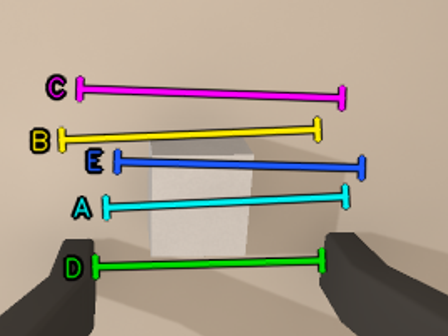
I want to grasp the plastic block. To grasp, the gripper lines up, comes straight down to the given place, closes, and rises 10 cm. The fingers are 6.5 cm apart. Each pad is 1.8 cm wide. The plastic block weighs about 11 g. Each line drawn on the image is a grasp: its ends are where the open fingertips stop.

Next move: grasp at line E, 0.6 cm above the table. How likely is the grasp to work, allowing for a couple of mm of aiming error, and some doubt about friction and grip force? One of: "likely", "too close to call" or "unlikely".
likely
